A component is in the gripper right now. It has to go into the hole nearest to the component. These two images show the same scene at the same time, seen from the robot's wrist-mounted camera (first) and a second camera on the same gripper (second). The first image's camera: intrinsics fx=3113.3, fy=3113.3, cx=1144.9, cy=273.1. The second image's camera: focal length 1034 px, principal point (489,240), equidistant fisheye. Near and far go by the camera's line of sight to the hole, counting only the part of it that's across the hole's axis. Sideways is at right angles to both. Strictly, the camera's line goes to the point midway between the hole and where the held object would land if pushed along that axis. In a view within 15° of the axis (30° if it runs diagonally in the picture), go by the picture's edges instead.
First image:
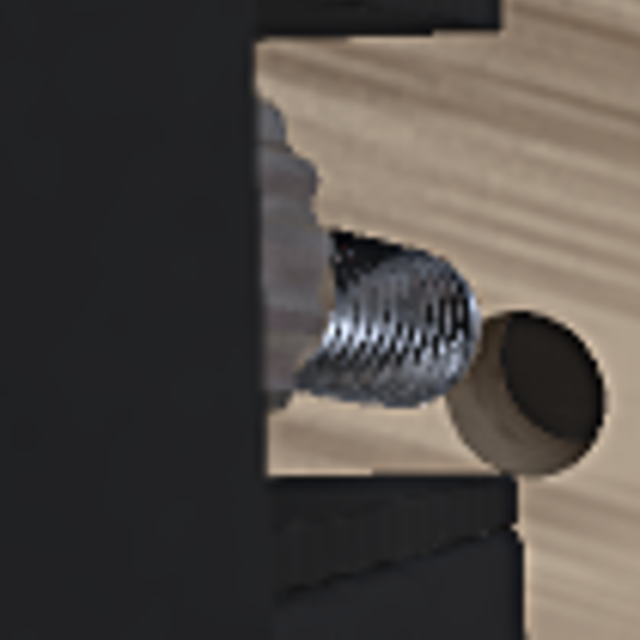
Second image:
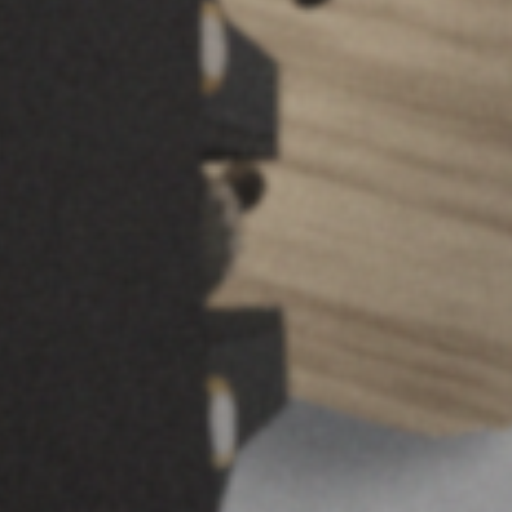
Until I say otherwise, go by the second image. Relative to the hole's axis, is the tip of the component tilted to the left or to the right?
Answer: Left

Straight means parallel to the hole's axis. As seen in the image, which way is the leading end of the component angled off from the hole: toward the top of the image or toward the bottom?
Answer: top

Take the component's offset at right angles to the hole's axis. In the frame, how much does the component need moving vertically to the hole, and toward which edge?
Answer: 5 mm, toward the top edge

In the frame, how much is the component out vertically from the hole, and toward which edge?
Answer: 5 mm, toward the bottom edge
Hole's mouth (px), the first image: (524,394)
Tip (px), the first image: (413,330)
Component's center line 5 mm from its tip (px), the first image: (341,316)
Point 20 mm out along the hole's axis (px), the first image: (294,531)
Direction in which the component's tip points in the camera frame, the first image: [0.29, 0.12, 0.95]
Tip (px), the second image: (216,210)
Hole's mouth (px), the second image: (240,187)
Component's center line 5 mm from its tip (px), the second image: (206,216)
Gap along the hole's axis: 9 mm
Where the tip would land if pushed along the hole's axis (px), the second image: (240,224)
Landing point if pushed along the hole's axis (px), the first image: (509,282)
